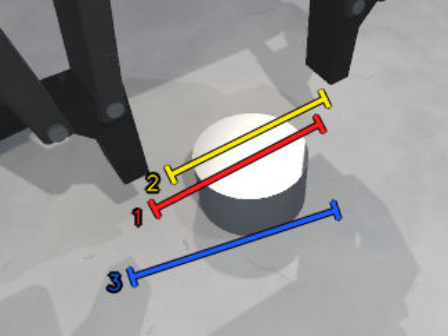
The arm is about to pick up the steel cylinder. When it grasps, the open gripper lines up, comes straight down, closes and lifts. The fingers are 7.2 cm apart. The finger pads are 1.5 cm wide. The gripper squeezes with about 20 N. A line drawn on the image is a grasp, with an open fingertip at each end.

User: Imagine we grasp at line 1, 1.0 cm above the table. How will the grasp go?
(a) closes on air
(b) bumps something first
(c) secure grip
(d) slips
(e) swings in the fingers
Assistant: c
